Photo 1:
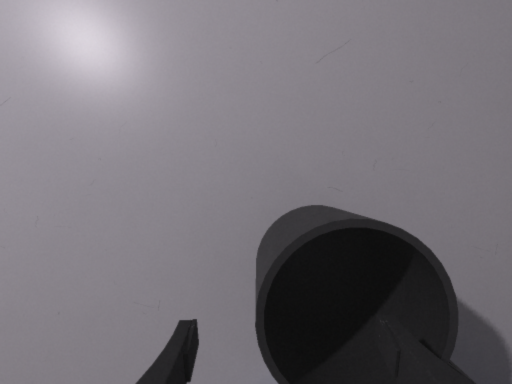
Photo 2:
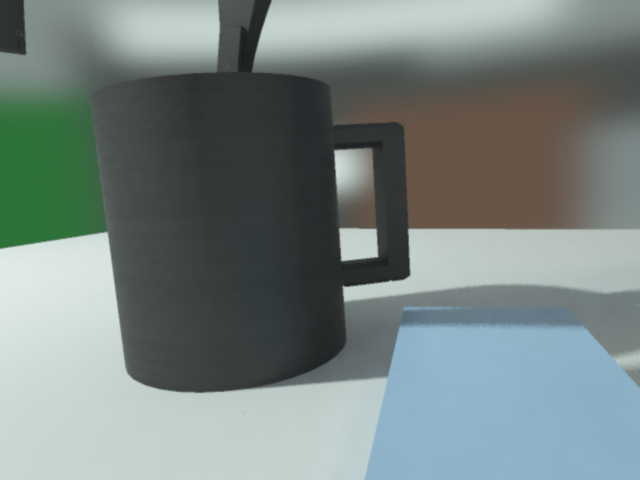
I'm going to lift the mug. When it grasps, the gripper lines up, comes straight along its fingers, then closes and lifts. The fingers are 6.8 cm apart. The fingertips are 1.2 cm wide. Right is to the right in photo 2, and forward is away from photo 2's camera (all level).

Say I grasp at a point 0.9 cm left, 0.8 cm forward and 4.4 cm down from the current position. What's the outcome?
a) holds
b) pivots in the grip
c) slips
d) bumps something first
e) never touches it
a
